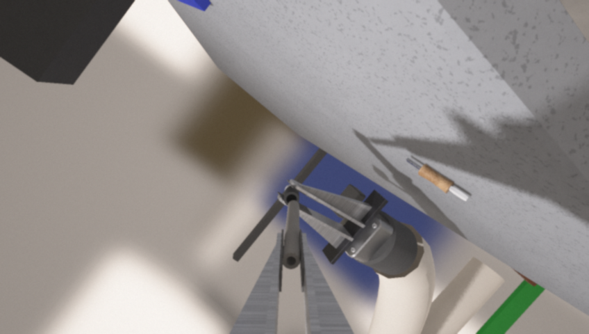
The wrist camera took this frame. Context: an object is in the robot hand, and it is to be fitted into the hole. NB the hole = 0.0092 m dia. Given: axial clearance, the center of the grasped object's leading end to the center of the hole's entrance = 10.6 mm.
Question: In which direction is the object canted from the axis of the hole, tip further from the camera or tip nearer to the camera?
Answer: Further
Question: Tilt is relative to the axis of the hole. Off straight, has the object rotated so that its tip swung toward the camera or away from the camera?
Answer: Away from the camera
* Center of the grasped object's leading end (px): (293, 205)
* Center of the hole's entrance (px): (291, 199)
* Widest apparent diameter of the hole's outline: 11 px
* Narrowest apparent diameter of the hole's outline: 10 px
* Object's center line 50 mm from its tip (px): (292, 228)
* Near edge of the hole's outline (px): (291, 194)
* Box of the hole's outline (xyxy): [286, 194, 297, 204]
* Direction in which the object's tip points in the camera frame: [0.01, -0.16, 0.99]
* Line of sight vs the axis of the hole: 19°
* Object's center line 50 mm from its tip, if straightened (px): (293, 233)
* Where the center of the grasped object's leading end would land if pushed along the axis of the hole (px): (293, 201)
